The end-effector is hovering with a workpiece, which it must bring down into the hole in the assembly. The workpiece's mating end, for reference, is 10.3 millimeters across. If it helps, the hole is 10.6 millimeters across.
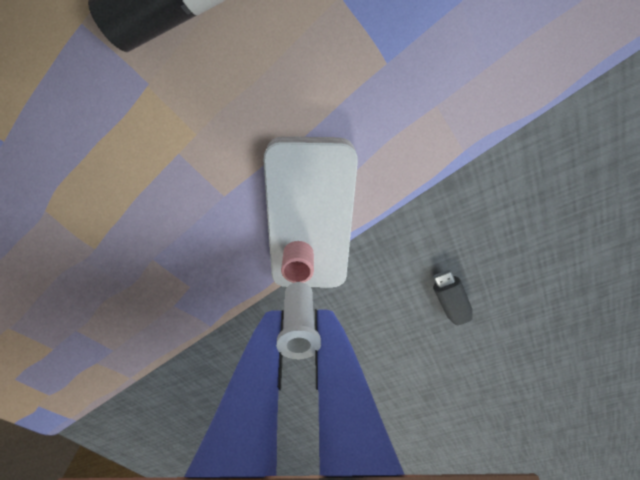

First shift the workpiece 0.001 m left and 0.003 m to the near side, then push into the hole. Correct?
Not yet. Swing the workpiece's back end 2.2° left, pivoting on its tip. Then make that move, and slide it straight in.
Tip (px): (298, 292)
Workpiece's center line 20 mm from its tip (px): (298, 334)
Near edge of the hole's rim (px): (297, 261)
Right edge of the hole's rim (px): (310, 272)
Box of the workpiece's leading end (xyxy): [285, 282, 312, 302]
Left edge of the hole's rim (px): (284, 271)
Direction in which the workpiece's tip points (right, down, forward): [-0.04, -0.55, 0.83]
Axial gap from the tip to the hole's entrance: 0.008 m
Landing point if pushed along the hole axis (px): (299, 278)
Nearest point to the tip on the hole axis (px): (296, 285)
